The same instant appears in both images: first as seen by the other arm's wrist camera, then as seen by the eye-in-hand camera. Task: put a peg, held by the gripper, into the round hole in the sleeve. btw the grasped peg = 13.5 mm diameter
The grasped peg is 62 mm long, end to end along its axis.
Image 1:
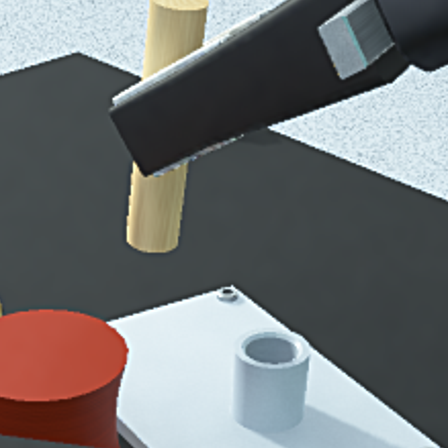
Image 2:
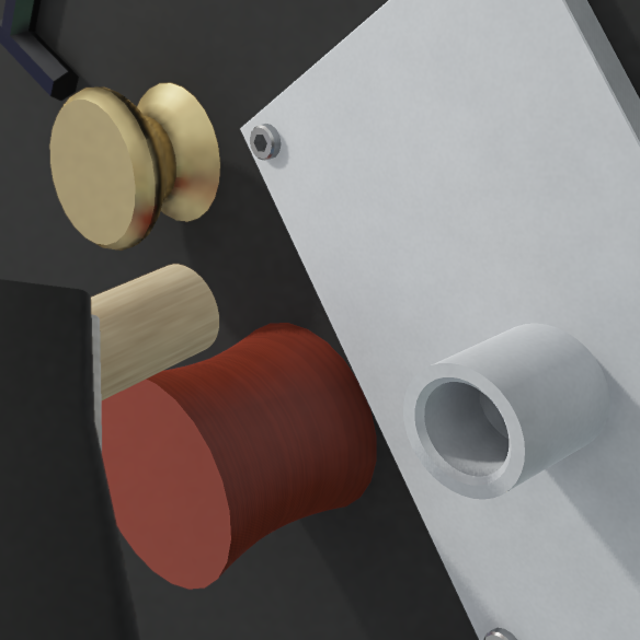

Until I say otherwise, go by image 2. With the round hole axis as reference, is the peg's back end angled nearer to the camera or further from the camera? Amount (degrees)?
nearer, 4°
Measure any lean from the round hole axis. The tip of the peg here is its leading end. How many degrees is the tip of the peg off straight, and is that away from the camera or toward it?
4°, away from the camera
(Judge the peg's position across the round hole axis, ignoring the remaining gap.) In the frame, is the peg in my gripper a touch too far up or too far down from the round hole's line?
up
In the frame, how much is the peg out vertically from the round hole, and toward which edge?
31 mm, toward the top edge
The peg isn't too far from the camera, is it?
Yes, it is.
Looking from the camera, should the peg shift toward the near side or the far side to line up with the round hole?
Near side
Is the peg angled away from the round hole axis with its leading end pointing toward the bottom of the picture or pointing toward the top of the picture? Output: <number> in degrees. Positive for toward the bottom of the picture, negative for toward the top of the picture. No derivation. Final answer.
-5
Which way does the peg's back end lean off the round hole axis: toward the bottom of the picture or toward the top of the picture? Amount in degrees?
down, 5°
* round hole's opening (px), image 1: (272, 347)
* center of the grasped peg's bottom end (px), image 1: (152, 239)
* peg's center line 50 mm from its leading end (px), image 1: (173, 49)
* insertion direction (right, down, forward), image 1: [0.00, 0.76, 0.65]
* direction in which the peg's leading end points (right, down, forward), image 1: [-0.10, 0.73, 0.67]
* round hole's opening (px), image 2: (460, 431)
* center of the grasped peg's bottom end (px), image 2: (185, 308)
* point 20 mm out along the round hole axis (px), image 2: (363, 482)
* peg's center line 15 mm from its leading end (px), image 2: (109, 342)
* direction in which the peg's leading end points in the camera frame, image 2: [0.74, -0.32, 0.59]
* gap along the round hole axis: 22 mm
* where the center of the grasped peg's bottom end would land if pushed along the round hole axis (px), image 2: (290, 272)
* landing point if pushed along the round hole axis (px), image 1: (151, 311)
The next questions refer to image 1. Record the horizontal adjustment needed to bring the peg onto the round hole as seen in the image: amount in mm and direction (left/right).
32 mm right
